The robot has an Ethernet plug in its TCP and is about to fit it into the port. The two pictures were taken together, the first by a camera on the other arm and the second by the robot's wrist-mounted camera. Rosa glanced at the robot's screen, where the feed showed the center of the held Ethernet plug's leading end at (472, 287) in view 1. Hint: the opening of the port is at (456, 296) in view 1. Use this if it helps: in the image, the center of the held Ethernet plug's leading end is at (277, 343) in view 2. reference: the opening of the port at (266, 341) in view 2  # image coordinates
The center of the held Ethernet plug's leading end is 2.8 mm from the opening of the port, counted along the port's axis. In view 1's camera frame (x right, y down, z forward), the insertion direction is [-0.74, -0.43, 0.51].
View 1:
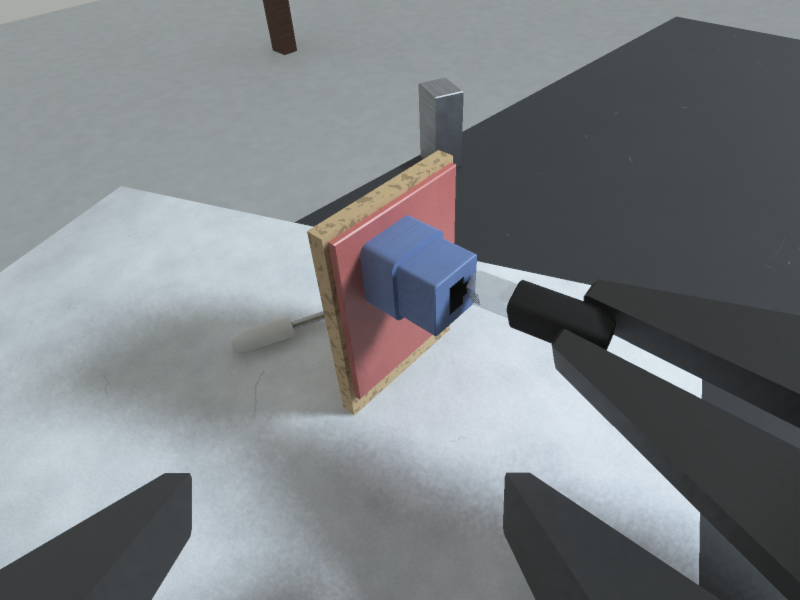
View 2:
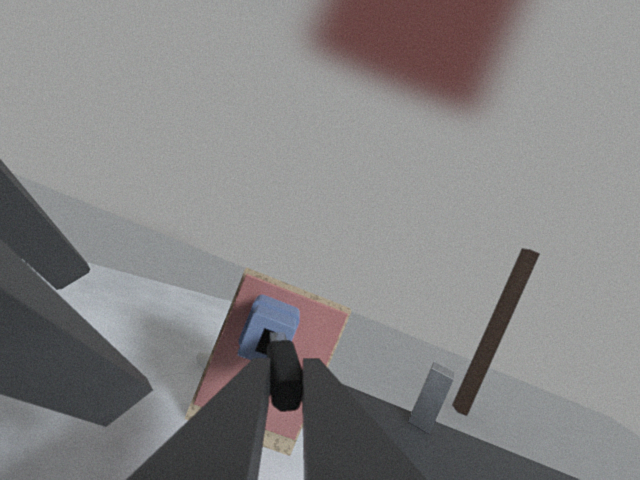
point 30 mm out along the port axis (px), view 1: (535, 339)
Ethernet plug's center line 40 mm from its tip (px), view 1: (593, 332)
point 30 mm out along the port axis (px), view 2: (260, 368)
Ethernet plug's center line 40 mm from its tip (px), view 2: (287, 388)
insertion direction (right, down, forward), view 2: [-0.06, -0.08, 0.99]
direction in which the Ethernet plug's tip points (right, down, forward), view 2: [-0.20, -0.14, 0.97]
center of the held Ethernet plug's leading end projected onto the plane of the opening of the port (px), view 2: (277, 341)
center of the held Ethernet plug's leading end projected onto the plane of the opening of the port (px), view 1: (465, 283)
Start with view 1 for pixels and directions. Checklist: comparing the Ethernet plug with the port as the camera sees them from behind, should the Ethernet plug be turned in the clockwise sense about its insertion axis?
Yes
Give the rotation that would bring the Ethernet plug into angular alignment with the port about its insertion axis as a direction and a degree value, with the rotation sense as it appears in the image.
clockwise 21 deg
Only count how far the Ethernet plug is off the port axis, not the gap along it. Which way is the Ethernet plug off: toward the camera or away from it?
Away from the camera, 2 mm.
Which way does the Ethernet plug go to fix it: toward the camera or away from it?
Toward the camera, 2 mm.
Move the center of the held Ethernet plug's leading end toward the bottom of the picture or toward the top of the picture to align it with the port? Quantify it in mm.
down, 5 mm
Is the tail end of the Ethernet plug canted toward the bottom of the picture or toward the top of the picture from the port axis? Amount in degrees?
up, 7°
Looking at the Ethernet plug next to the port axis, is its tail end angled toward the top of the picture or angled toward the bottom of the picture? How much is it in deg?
up, 7°
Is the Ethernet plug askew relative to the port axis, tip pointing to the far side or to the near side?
near side
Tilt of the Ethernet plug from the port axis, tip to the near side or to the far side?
near side
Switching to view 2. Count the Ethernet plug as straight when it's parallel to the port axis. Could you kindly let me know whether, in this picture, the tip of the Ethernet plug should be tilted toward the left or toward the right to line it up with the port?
The tip should be tilted toward the right.
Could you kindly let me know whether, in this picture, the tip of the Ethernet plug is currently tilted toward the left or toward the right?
The tip is tilted toward the left.
